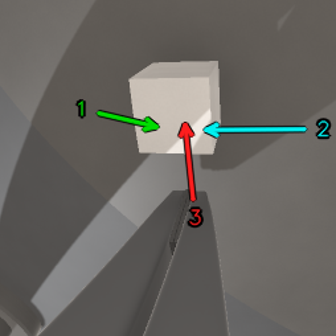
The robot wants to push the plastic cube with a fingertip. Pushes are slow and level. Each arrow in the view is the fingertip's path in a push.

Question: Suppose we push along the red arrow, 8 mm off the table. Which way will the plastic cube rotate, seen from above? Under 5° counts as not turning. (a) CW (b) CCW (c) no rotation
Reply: c
